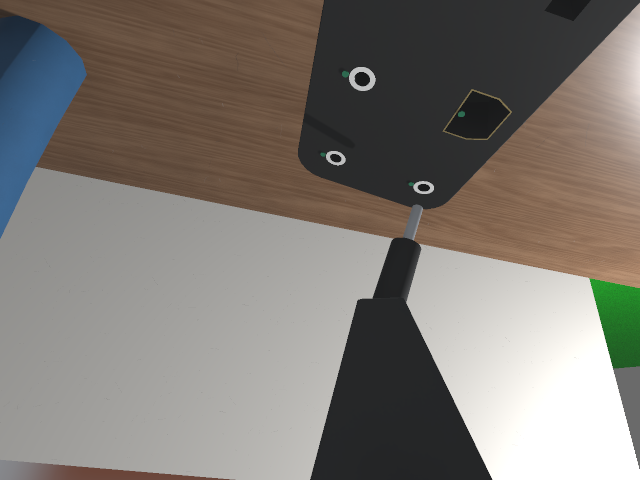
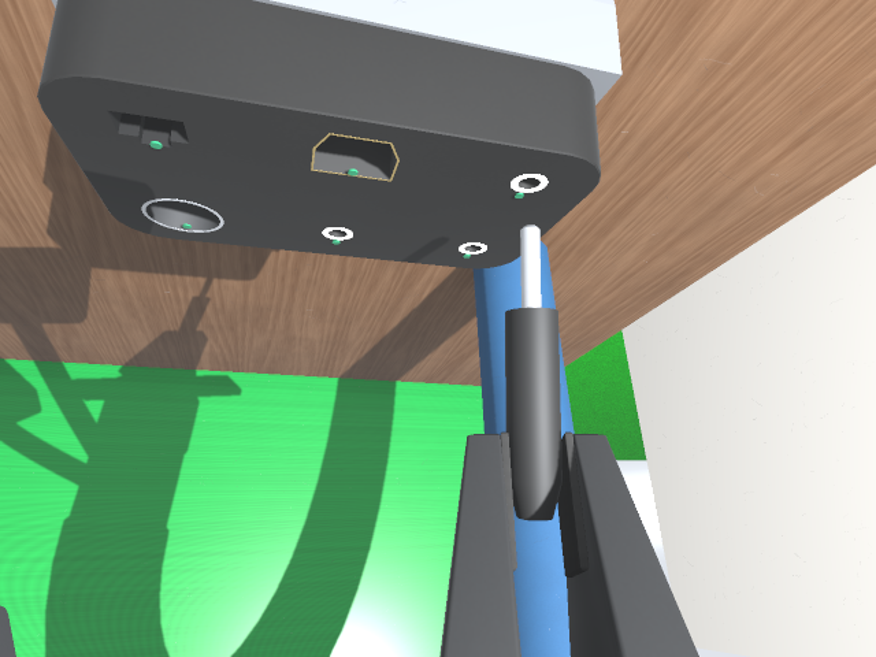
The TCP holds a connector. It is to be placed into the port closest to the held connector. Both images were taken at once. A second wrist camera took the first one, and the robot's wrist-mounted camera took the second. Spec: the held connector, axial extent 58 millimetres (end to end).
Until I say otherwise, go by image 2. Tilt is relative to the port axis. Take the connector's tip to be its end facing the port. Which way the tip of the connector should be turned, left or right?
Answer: It should be turned to the left.
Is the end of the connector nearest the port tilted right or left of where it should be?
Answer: right
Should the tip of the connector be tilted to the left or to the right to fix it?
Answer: The tip should be tilted to the left.
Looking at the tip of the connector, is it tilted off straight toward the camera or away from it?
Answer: Toward
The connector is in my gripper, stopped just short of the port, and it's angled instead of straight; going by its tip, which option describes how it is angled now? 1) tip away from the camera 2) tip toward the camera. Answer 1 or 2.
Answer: 2
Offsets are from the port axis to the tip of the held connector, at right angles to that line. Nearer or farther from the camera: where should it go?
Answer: nearer
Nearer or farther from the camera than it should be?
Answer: farther
